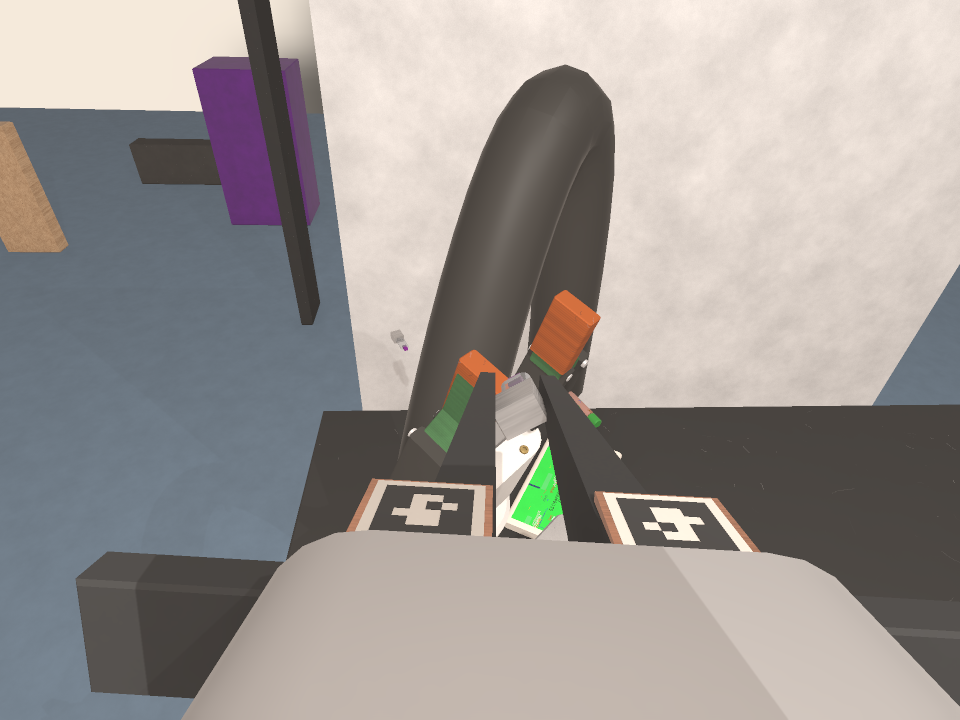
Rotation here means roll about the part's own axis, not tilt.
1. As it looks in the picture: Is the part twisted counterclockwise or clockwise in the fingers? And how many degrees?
32° counterclockwise
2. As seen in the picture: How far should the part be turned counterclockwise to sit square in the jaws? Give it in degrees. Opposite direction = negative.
-32
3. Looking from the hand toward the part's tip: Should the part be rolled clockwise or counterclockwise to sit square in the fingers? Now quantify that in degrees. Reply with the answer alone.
32° clockwise
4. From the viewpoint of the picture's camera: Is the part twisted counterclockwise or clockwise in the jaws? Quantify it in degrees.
32° counterclockwise
